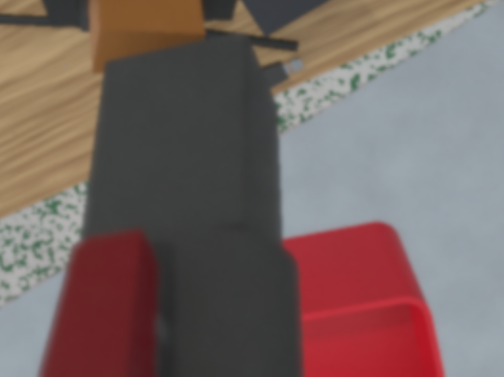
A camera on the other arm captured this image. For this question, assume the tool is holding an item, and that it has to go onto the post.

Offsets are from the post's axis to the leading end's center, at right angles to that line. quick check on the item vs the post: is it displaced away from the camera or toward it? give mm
away from the camera, 1.0 mm

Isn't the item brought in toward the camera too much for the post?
No

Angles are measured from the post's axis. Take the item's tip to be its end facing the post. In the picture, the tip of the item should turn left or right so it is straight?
left

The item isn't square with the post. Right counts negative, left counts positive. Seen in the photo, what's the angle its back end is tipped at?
7°

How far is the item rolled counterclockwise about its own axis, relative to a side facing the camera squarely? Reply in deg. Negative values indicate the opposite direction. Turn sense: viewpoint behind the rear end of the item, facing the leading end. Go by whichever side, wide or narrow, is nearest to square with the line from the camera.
21

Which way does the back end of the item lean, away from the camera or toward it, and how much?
Toward the camera, 8 degrees.

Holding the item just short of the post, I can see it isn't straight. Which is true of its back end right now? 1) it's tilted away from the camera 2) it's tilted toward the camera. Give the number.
2

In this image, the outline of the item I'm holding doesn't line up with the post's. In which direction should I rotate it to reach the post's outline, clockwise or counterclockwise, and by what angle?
Clockwise, 28°.
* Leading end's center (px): (191, 85)
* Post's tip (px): (147, 54)
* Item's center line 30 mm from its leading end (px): (177, 356)
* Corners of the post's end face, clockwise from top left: (99, 28), (205, 34), (193, 78), (92, 73)
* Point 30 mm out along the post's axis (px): (173, 340)
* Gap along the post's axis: 3.5 mm
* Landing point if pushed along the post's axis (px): (187, 57)
